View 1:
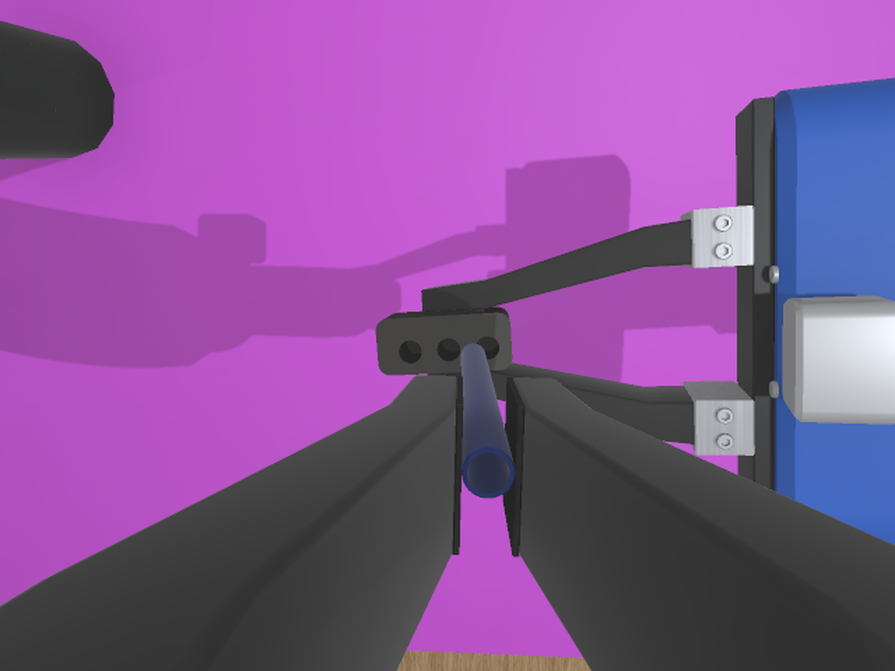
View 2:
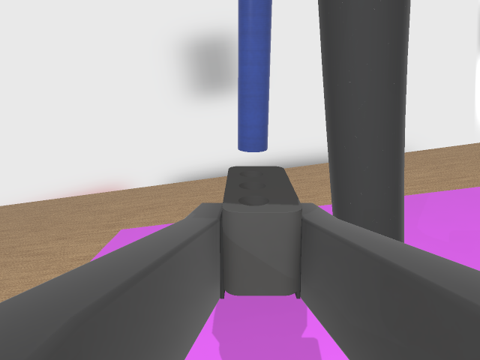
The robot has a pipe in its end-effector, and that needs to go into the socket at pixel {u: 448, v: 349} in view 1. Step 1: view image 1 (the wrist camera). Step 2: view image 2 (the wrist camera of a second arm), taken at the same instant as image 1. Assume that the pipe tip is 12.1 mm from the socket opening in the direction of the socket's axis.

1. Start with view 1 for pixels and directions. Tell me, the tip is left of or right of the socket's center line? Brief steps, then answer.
Tip at (473, 355), socket at (448, 349)
Gap along the axis ≈ 12.1 mm
Pushed straight in, it lands at (474, 349)
Its miss has a component of 25.6 px right
Scale that way ≈ 3.09 px/mm
Offset = 25.6 / 3.09 = 8.3 mm
Answer: right

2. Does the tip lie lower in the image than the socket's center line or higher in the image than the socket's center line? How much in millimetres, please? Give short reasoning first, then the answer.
Tip at (473, 355), socket at (448, 349)
Gap along the axis ≈ 12.1 mm
Pushed straight in, it lands at (474, 349)
Its miss has a component of 0.8 px up in the image
Scale that way ≈ 3.06 px/mm
Offset = 0.8 / 3.06 = 0.3 mm
Answer: higher, 0.3 mm

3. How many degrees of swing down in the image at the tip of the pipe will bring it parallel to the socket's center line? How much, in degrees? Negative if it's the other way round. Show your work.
Tip at (473, 355)
50 mm back along its center line: (477, 388)
If it were straight, that would be at (465, 391)
The difference has a component of 2.2 px up in the image
At about 4.36 px/mm, that's 2.2 / 4.36 = 0.5 mm
Its back end leans asin(0.5 / 50) = 1° that way, so its tip points down in the image
Answer: -1

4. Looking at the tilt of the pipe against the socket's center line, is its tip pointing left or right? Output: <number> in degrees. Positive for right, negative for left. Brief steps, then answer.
Tip at (473, 355)
50 mm back along its center line: (477, 388)
If it were straight, that would be at (465, 391)
The difference has a component of 12.1 px right
At about 4.45 px/mm, that's 12.1 / 4.45 = 2.7 mm
Its back end leans asin(2.7 / 50) = 3° that way, so its tip points left
Answer: -3
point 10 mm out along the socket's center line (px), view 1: (446, 354)
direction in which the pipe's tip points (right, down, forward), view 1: [0.01, -0.12, 0.99]
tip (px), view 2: (252, 148)
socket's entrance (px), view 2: (252, 185)
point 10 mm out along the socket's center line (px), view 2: (252, 150)
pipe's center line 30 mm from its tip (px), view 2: (254, 14)
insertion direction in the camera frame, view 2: [0.00, 0.96, 0.28]
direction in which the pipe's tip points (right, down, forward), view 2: [-0.01, 0.94, 0.33]
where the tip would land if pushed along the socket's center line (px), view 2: (252, 195)
